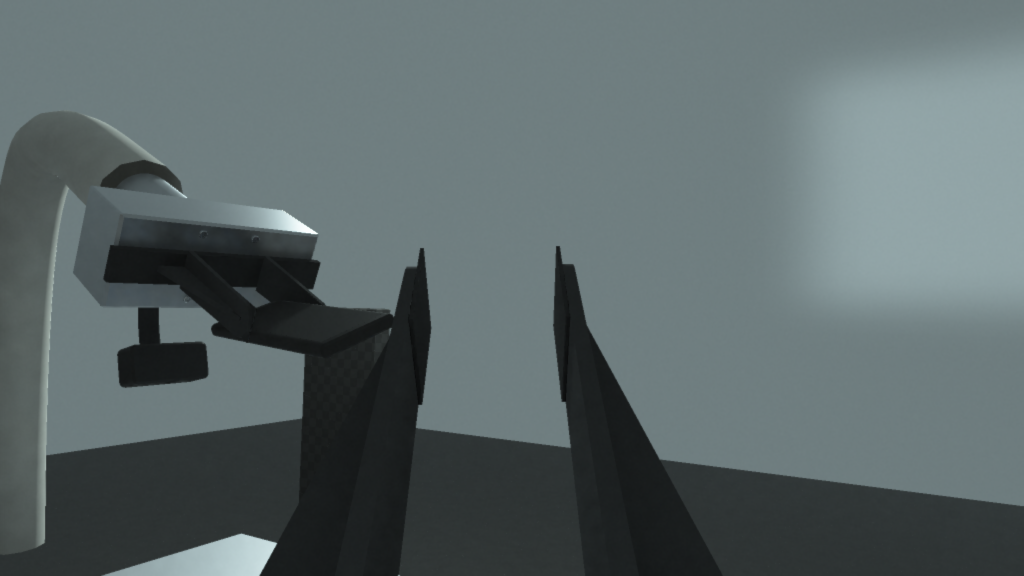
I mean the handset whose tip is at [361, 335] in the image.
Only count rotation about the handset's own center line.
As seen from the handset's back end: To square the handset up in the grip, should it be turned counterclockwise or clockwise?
counterclockwise
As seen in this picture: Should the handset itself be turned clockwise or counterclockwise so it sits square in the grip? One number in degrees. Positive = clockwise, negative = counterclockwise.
20.2
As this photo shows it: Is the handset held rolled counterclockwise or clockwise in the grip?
counterclockwise
